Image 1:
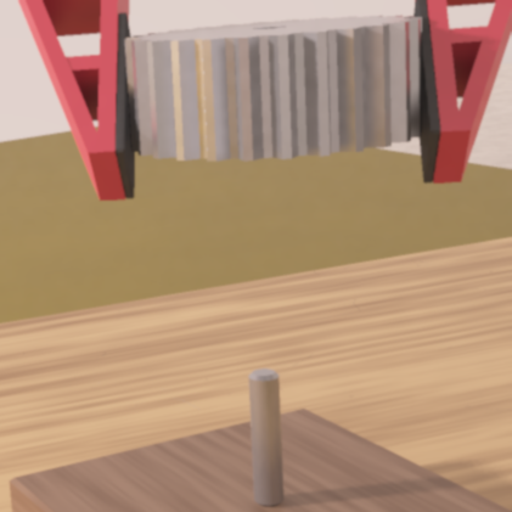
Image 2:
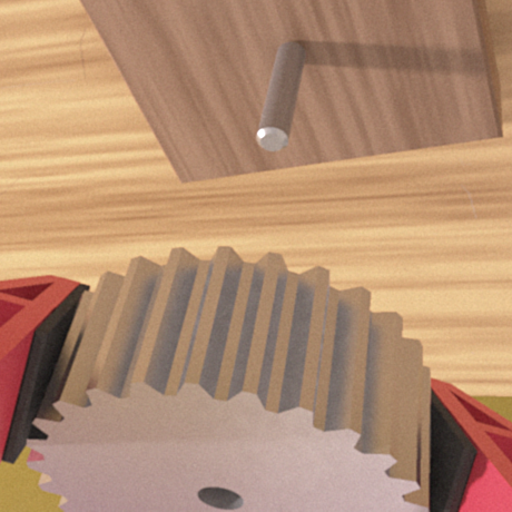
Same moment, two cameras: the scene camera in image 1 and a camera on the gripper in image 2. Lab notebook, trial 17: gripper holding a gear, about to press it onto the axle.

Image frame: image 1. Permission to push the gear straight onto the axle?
No. Tilt the gear's tail end 2 degrees to the near side, pivoting on its leading end. Shift the gear 3.5 mm left and 2.0 mm to the far side. Then push it straight on.

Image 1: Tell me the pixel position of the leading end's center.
(273, 139)

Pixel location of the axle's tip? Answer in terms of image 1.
(263, 372)

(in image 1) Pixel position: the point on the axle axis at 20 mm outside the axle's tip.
(259, 266)

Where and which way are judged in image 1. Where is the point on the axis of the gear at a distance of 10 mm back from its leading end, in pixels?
(271, 81)

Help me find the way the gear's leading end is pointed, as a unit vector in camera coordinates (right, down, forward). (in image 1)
[0.08, 0.97, 0.22]

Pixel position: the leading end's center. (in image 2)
(245, 368)

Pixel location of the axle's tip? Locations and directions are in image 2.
(271, 142)

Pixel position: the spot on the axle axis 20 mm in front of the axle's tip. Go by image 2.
(252, 229)

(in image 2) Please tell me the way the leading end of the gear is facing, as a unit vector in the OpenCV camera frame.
[0.18, -0.71, 0.69]

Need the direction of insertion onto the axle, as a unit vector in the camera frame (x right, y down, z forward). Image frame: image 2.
[0.19, -0.73, 0.66]

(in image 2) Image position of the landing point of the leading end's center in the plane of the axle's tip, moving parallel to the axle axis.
(288, 155)

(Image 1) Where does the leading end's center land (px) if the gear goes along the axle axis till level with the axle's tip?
(283, 375)
